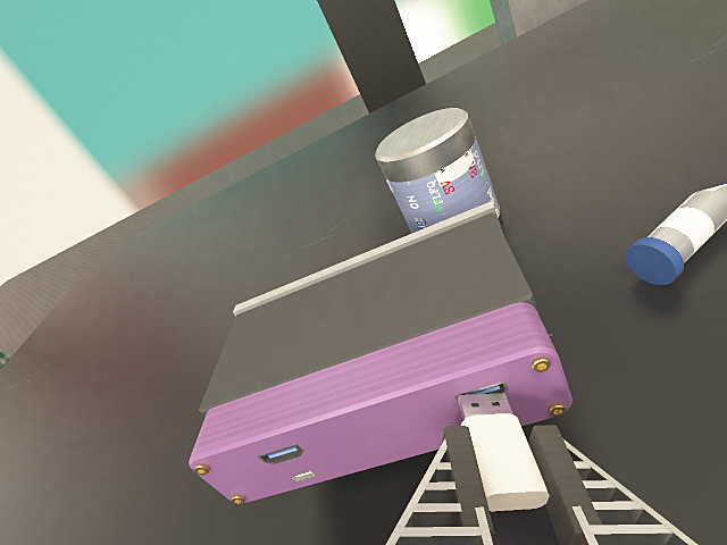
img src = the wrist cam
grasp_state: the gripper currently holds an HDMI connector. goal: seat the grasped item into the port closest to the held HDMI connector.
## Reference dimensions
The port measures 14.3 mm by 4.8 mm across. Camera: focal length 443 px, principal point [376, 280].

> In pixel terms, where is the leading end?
[480, 398]
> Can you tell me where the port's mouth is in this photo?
[482, 395]
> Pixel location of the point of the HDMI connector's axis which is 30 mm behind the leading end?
[512, 491]
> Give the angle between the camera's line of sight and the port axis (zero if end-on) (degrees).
50.8°
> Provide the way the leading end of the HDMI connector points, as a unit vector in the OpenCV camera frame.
[-0.07, -0.55, 0.84]
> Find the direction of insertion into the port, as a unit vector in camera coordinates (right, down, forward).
[-0.01, -0.57, 0.82]
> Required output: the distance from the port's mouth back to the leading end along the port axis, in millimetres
0.6 mm
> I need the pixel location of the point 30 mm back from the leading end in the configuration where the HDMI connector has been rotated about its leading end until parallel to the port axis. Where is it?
[504, 494]
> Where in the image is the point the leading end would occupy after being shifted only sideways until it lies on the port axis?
[482, 396]
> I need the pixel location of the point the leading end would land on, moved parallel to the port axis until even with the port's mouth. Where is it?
[480, 397]
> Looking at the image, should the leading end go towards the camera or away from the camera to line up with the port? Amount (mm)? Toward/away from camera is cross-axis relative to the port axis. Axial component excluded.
Towards, 0.7 mm
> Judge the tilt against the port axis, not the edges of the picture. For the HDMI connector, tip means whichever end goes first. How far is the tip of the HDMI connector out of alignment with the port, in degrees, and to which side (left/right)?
3.9 degrees, left
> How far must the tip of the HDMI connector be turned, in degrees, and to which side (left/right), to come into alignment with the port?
3.9 degrees, right
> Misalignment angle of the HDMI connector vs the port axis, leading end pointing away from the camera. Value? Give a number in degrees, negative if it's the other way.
0.6
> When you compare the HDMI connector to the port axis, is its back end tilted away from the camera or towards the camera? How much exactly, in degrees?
Towards, 0.6°
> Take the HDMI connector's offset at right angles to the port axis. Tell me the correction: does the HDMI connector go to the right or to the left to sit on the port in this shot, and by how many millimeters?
To the right, 0.8 millimeters
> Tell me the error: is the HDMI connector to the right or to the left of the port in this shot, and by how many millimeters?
To the left, 0.8 millimeters
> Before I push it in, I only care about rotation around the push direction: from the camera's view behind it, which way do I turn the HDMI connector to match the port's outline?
Counterclockwise
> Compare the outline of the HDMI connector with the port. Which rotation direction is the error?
Clockwise
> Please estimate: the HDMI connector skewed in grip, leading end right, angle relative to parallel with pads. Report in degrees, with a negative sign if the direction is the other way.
-2.9
